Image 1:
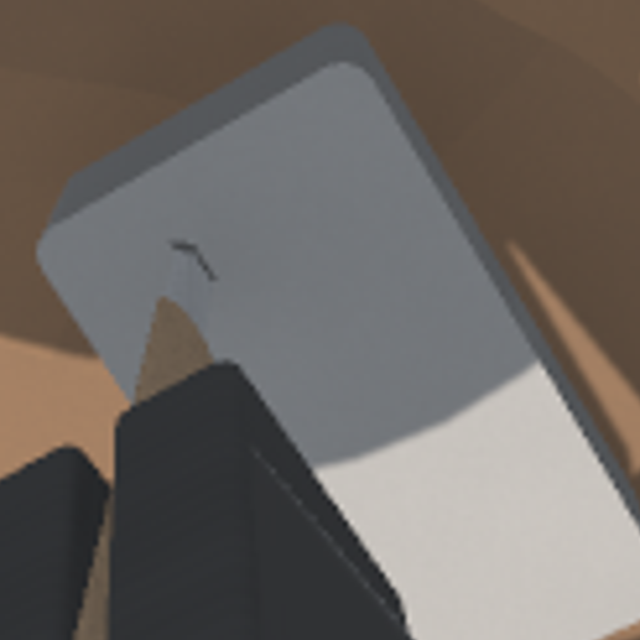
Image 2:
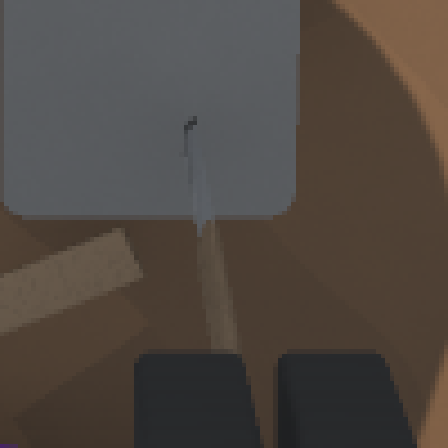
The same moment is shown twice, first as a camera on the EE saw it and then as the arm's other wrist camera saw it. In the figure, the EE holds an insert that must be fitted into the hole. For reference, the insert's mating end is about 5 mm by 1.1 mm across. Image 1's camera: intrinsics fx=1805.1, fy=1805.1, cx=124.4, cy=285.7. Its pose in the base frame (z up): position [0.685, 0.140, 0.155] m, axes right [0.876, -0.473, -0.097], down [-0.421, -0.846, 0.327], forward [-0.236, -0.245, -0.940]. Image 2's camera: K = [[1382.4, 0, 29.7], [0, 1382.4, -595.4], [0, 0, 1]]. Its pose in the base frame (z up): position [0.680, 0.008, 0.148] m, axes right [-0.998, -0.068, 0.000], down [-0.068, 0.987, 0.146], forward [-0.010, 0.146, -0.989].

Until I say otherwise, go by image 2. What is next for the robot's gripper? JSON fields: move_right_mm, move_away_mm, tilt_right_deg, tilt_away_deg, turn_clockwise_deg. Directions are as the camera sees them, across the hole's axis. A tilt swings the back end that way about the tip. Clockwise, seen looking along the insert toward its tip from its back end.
{"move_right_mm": 0.0, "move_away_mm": 0.2, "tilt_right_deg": 0, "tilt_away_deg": 0, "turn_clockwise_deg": 0}
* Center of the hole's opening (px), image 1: (196, 266)
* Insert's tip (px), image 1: (197, 271)
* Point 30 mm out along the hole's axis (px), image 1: (169, 411)
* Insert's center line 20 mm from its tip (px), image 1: (180, 363)
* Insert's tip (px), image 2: (190, 145)
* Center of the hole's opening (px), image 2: (190, 140)
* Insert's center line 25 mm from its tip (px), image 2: (224, 342)
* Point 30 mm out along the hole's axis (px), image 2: (231, 384)
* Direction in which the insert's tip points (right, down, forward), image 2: [0.00, -0.15, 0.99]
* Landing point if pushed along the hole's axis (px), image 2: (189, 139)
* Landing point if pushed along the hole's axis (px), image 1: (198, 267)
